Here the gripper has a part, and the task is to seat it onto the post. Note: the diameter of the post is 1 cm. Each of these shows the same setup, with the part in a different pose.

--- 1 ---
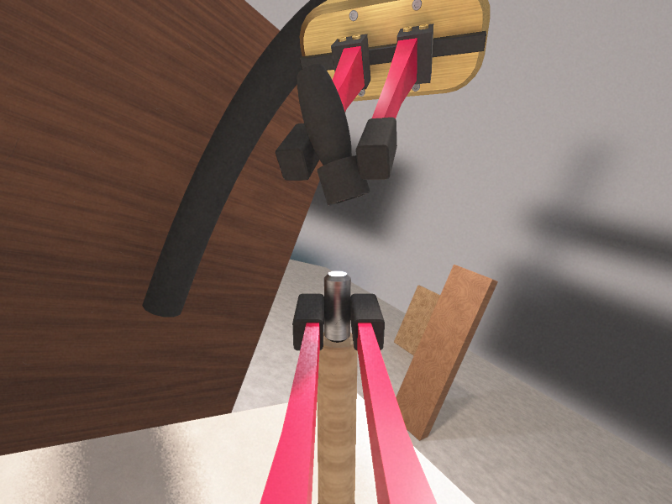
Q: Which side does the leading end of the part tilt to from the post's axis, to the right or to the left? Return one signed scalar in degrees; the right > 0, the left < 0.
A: 17.5
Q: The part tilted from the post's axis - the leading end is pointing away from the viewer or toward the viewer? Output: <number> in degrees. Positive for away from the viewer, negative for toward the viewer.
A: -4.6
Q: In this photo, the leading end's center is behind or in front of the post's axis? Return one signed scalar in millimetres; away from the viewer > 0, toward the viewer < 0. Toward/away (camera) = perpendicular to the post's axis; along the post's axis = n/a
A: -5
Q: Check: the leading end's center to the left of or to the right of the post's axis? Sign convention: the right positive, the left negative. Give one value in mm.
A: 4
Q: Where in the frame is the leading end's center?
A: [349, 199]
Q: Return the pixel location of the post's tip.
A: [337, 273]
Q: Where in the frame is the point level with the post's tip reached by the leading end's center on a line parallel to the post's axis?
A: [348, 277]

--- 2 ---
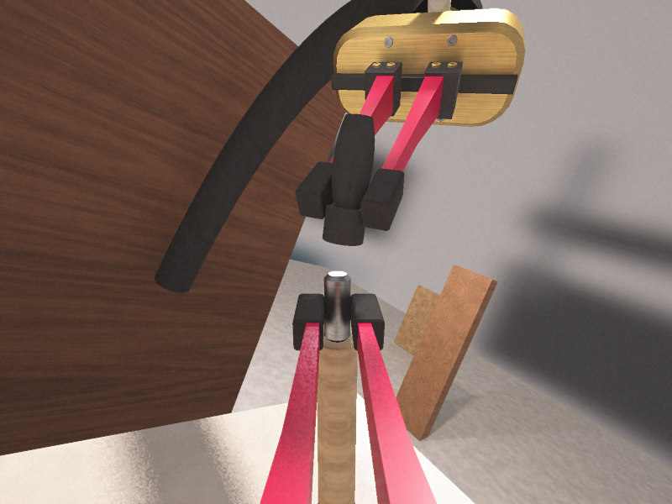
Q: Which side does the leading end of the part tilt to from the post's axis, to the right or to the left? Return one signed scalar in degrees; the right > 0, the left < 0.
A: -7.0
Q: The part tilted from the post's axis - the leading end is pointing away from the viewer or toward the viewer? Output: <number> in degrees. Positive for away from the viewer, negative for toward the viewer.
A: 2.3
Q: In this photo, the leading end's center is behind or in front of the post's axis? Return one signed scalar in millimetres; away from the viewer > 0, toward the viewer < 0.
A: 0
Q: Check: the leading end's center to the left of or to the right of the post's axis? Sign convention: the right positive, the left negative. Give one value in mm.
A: 2
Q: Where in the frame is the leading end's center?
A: [342, 241]
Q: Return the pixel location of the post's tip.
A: [337, 273]
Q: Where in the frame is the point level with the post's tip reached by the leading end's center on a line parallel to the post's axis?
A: [342, 273]

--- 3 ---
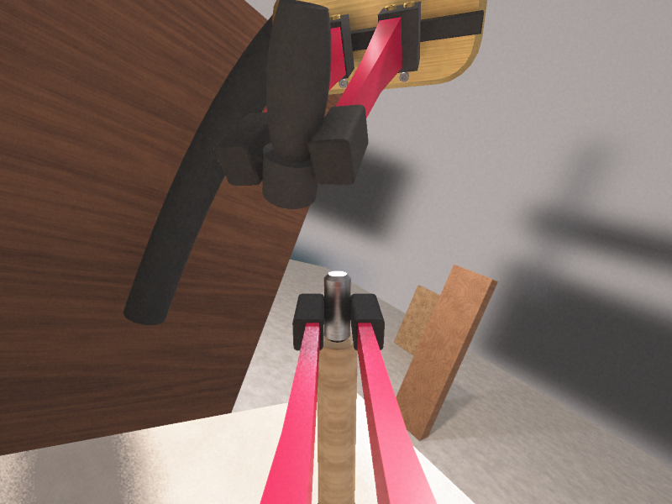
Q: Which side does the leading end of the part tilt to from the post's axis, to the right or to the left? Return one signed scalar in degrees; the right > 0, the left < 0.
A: -7.5
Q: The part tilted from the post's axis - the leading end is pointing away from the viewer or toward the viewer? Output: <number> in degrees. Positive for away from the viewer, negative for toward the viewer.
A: 31.7
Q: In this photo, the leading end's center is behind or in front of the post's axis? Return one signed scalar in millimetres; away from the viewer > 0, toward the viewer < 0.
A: -22
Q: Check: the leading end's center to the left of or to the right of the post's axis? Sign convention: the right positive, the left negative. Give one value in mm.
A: -15
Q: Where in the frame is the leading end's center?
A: [289, 194]
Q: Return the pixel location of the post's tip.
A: [337, 273]
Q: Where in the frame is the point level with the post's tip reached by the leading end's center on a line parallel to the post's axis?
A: [292, 294]
